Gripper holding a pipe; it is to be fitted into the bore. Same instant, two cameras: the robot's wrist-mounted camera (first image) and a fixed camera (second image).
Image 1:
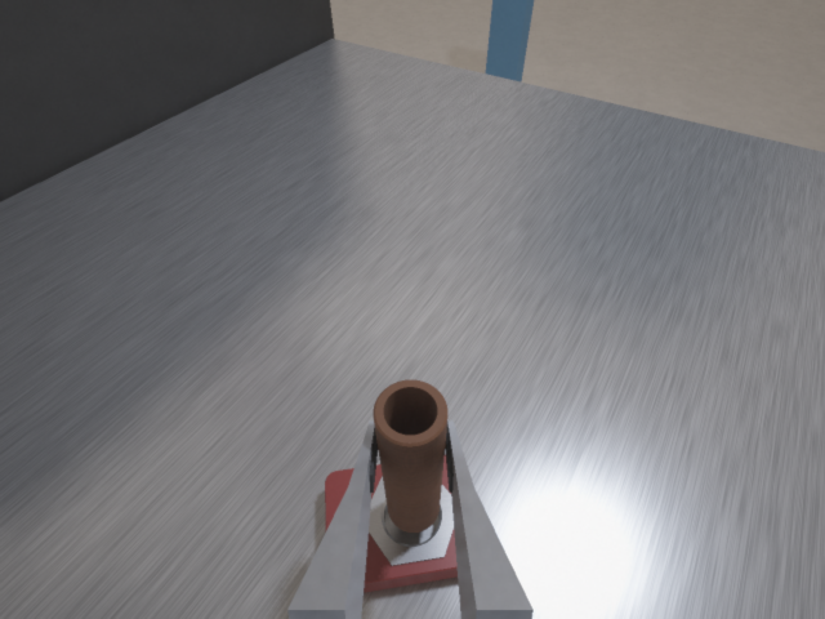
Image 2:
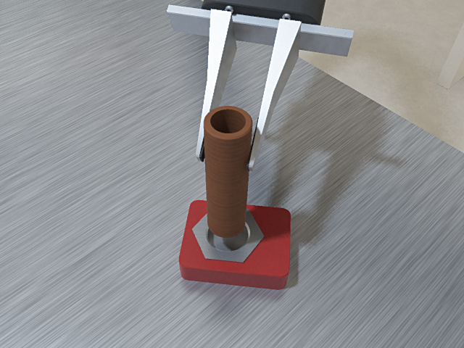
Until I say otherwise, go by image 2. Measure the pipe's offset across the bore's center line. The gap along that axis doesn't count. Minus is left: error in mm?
-1.1 mm
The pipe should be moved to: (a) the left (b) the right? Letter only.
b
